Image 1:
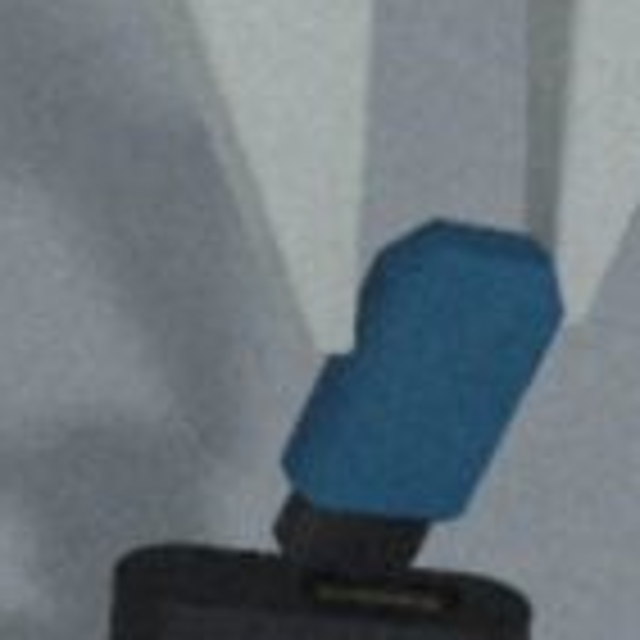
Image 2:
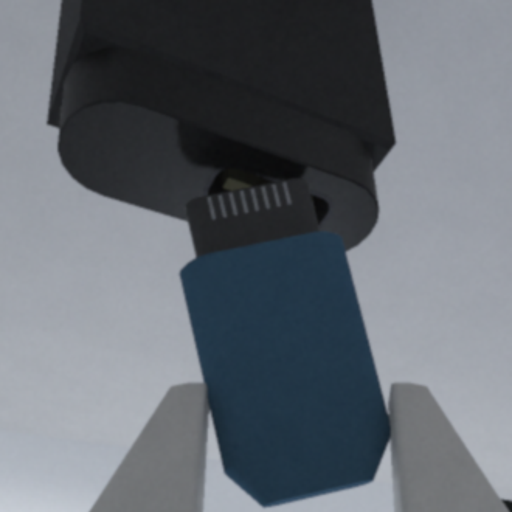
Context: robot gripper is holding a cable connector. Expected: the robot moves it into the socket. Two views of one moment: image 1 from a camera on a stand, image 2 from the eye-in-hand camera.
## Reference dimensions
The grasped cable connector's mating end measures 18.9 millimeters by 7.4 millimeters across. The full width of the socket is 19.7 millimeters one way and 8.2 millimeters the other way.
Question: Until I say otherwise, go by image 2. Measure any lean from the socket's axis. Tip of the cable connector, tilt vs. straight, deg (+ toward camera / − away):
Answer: 19°

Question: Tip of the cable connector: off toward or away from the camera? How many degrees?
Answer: Toward, 19°

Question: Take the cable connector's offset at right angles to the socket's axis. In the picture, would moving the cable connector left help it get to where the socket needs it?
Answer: No

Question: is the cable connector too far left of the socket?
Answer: yes

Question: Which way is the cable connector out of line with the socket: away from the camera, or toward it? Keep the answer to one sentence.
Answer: It is out of line toward the camera.

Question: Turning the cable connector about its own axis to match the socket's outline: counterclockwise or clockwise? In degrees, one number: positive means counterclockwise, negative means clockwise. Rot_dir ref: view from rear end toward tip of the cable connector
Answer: -28

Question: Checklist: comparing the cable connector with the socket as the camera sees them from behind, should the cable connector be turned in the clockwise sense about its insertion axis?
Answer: Yes

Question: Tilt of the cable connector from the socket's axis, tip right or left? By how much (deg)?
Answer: Left, 10°

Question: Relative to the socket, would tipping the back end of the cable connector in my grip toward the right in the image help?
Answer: No
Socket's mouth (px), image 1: x=380, y=589
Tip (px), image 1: x=341, y=549
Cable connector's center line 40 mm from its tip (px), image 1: x=470, y=286
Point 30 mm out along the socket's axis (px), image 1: x=404, y=356
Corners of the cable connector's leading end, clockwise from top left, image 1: x=265, y=523, x=394, y=536, x=416, y=574, x=284, y=563
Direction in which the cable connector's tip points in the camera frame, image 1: [-0.39, 0.85, 0.34]
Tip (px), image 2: x=246, y=198
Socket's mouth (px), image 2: x=269, y=201
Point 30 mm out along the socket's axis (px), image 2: x=279, y=357
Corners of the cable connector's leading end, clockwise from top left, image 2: x=183, y=199, x=308, y=174, x=305, y=197, x=187, y=221
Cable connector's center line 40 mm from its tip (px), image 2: x=307, y=451
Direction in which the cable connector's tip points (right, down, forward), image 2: [-0.23, -0.96, 0.16]
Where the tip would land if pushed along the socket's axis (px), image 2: x=245, y=180
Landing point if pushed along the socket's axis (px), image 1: x=338, y=578

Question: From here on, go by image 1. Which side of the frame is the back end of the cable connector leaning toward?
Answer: Right

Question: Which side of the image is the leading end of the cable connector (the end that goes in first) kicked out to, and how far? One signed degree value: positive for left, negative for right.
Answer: 18°
